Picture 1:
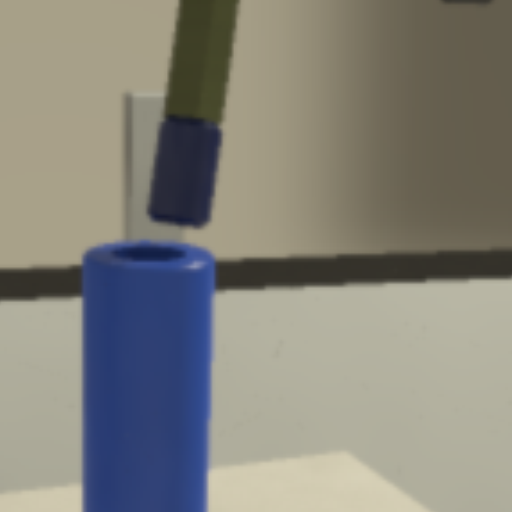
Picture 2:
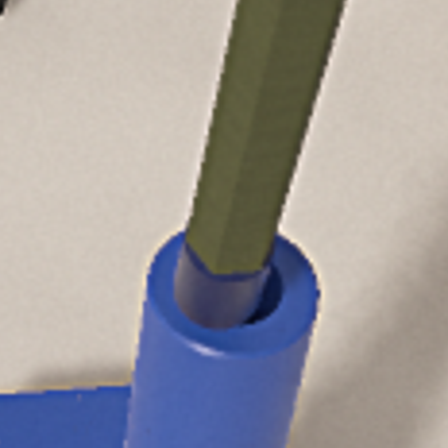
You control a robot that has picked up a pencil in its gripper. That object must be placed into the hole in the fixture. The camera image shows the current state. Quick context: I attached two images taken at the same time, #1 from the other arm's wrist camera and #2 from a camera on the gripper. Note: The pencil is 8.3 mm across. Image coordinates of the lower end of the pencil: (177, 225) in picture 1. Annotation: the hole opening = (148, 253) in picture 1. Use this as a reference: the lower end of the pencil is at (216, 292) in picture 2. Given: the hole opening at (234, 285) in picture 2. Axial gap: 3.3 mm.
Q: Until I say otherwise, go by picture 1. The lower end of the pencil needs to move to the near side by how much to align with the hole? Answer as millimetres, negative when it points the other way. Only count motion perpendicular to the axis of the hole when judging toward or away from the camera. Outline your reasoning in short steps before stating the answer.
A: Picture 1: bottom at (177, 225), hole at (148, 253)
Picture 2: bottom at (216, 292), hole at (234, 285)
Let g be the gap along the axis, d the offset away from picture 1's camera, and s the offset to the right in picture 1
s ≈ 3.6 mm
In picture 1 it looks 3.7 mm out along the axis: 0.98 g + 0.21 d = 3.7
In picture 2 it looks -1.0 mm out along the axis: 0.6 g - 0.62 d - 0.51 s = -1.0
Solving: g = 3.4 mm, d = 1.9 mm
Answer: +1.9

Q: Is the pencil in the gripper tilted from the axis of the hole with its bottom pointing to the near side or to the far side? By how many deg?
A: Near side, 12°

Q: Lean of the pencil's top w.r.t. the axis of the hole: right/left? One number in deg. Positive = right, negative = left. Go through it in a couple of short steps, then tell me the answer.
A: Bottom at (177, 225)
20 mm back along its center line: (198, 73)
If it were straight, that would be at (178, 70)
The difference has a component of 20.5 px right
At about 7.8 px/mm, that's 20.5 / 7.8 = 2.6 mm
Its top leans asin(2.6 / 20) = 7° that way, so its bottom points left
Answer: +7

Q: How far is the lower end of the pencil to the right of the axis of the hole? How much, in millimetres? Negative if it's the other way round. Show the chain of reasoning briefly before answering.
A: Bottom at (177, 225), hole at (148, 253)
Gap along the axis ≈ 3.3 mm
Pushed straight in, it lands at (176, 250)
Its miss has a component of 27.9 px right
Scale that way ≈ 7.74 px/mm
Offset = 27.9 / 7.74 = 3.6 mm
Answer: +3.6
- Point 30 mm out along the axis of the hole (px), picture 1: (150, 18)
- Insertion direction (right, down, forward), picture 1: [0.01, 0.96, 0.27]
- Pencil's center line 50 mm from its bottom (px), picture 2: (279, 49)
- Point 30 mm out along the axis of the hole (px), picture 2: (272, 82)
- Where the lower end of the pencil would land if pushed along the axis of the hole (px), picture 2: (212, 313)
